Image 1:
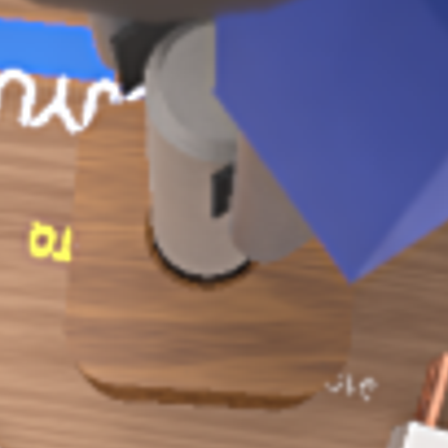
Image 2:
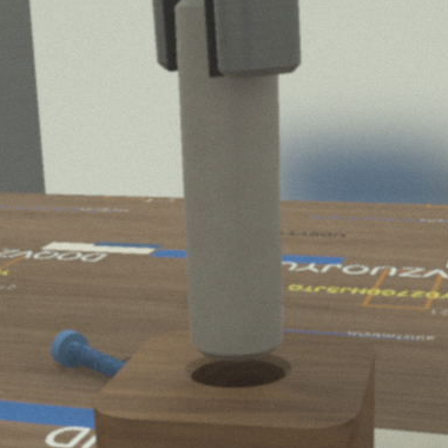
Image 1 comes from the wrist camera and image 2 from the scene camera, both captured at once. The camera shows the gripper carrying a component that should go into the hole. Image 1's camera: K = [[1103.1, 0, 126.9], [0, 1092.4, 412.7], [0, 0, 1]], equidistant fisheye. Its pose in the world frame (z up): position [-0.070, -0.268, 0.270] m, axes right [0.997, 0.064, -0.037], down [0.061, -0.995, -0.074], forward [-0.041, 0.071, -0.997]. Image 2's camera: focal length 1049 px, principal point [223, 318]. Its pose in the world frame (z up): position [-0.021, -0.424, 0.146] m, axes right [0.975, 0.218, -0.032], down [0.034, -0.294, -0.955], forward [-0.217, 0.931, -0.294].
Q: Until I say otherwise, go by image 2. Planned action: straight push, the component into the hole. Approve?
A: Yes. It's lined up and straight, so push it straight in.
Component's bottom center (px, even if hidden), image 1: [206, 225]
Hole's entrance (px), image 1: [206, 230]
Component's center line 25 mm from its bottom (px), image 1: [211, 187]
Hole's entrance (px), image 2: [237, 368]
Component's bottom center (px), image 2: [236, 348]
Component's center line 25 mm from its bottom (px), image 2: [233, 232]
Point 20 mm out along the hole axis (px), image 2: [235, 277]
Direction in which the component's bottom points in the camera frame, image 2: [0.03, 0.95, 0.29]
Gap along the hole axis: 5 mm
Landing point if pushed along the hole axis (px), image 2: [237, 368]
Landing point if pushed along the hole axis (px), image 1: [205, 231]

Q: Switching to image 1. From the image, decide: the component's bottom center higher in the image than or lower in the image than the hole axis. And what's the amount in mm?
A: 0 mm
